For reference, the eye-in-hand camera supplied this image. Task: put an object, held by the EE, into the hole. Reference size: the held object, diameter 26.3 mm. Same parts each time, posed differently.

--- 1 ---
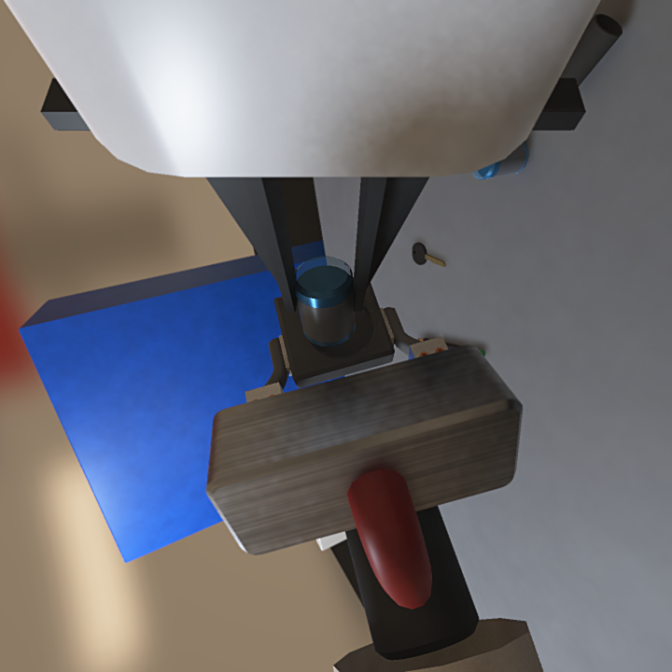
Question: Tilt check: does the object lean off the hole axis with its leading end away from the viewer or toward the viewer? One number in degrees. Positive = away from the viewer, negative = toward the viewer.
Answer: -16

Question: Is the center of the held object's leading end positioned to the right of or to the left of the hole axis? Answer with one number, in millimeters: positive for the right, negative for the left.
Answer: -6.2

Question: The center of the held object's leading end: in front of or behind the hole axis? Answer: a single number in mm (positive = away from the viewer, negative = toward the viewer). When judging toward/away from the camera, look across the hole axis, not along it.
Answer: -5.2

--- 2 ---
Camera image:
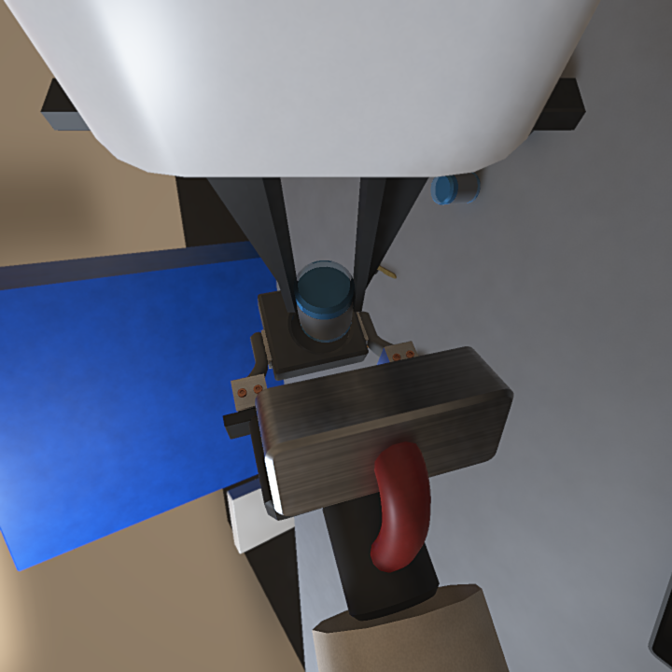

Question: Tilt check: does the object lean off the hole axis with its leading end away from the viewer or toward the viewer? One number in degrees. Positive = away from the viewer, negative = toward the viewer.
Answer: 2

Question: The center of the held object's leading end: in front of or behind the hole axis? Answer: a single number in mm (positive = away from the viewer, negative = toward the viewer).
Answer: -8.2

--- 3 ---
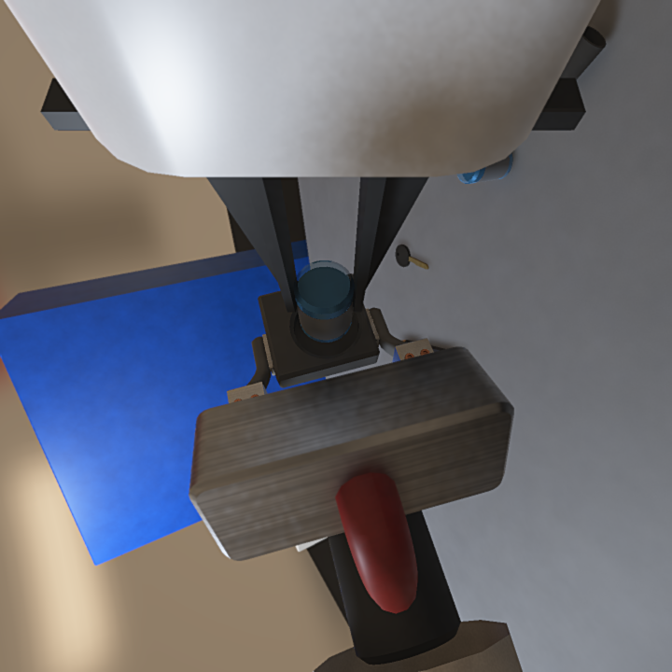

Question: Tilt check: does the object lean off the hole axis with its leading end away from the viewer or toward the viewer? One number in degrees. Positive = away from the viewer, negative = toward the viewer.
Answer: 0

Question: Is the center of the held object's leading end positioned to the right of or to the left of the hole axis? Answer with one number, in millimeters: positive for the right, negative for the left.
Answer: 0.0

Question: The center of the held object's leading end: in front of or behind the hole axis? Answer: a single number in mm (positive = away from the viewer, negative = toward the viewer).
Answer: 0.0

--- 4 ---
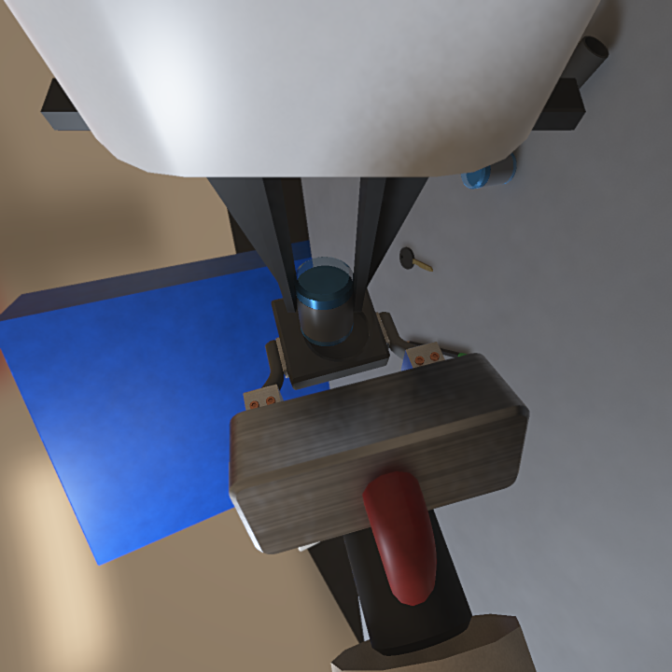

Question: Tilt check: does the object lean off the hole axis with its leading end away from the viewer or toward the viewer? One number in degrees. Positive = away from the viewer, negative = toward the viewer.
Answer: -14

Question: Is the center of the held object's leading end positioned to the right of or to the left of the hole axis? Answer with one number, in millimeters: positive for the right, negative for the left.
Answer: -5.7

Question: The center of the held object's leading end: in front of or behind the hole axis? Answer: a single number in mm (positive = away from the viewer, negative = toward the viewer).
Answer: -4.7

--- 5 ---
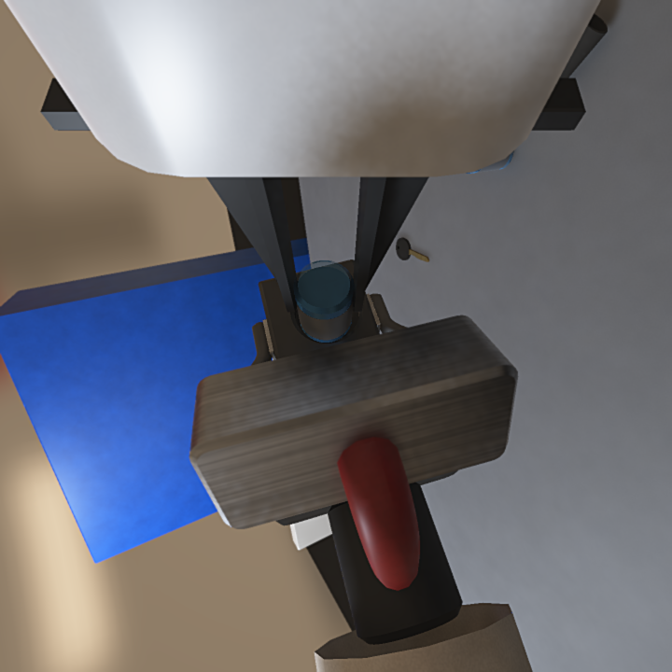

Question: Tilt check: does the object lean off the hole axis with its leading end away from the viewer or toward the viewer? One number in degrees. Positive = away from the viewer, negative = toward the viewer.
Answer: 0

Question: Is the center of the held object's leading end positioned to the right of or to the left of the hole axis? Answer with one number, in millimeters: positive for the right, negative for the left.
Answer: -0.8

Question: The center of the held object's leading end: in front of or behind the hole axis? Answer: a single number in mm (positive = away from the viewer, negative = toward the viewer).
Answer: -6.8

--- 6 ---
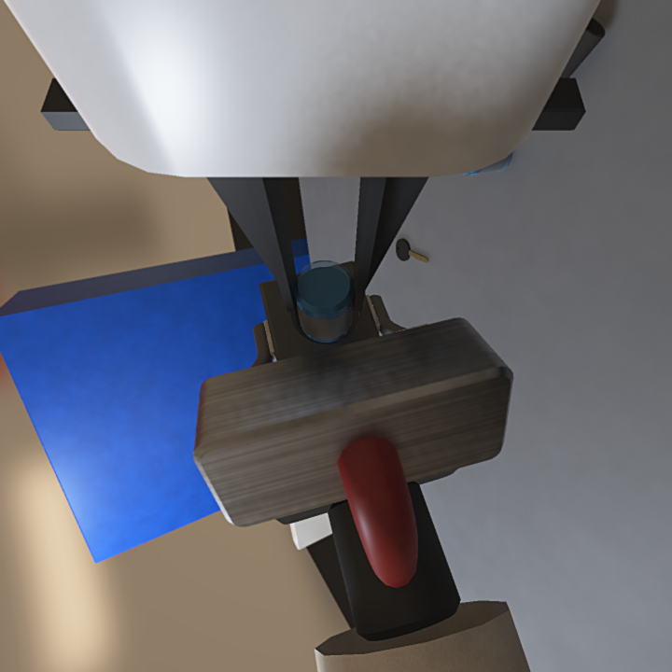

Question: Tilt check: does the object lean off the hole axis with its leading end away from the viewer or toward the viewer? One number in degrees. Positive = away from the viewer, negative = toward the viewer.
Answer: 0

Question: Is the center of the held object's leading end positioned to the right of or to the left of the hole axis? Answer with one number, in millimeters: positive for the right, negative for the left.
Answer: -0.8

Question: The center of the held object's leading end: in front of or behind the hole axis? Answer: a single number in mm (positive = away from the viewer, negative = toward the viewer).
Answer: -7.2
